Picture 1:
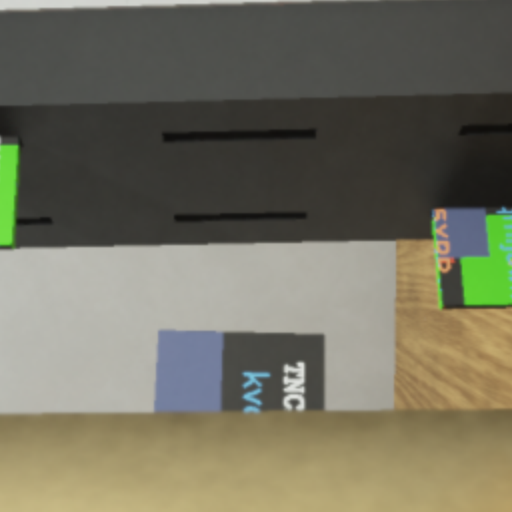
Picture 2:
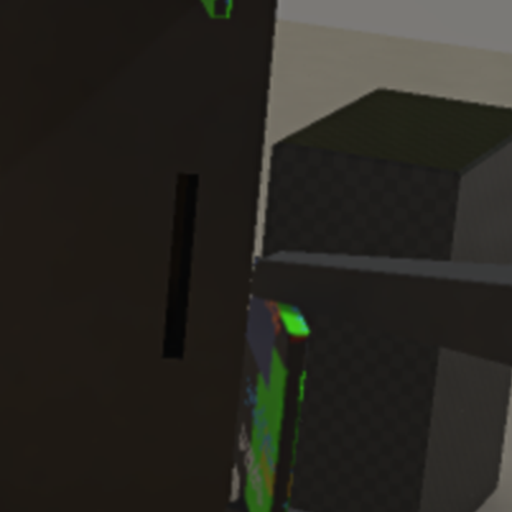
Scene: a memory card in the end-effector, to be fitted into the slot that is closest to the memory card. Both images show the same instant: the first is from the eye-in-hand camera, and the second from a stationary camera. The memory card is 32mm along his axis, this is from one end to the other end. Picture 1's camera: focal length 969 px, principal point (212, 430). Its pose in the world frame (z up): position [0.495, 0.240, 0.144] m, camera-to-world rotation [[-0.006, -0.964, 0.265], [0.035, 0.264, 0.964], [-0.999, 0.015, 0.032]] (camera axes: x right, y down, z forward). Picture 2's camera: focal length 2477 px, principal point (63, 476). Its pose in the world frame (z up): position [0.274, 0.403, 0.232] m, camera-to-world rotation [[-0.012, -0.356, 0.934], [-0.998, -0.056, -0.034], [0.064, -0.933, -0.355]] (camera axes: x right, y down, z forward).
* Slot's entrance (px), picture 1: (239, 135)
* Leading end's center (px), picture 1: (241, 334)
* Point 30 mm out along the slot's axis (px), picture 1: (241, 305)
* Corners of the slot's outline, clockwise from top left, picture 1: (162, 132), (316, 128), (315, 139), (163, 142)
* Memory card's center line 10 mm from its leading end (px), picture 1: (239, 399)
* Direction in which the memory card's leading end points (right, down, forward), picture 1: [0.03, -0.96, 0.28]
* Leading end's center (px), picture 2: (252, 358)
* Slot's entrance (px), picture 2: (180, 267)
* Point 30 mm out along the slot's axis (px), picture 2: (203, 339)
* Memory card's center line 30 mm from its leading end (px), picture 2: (283, 438)
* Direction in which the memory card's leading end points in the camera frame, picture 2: [-0.04, -0.32, 0.95]
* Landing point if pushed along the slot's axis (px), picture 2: (218, 268)
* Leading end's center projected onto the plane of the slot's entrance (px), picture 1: (238, 117)
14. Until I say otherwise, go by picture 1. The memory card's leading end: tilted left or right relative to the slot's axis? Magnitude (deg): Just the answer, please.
Right, 2°
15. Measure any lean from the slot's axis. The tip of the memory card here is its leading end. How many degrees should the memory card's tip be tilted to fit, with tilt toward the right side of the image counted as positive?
-2°
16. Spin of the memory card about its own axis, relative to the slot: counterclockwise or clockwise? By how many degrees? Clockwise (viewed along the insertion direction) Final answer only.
Clockwise, 1°
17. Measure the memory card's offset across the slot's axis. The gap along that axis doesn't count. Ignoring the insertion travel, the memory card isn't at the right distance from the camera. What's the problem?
It's too close to the camera.
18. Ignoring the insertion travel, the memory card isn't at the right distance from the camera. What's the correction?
Move it farther from the camera.
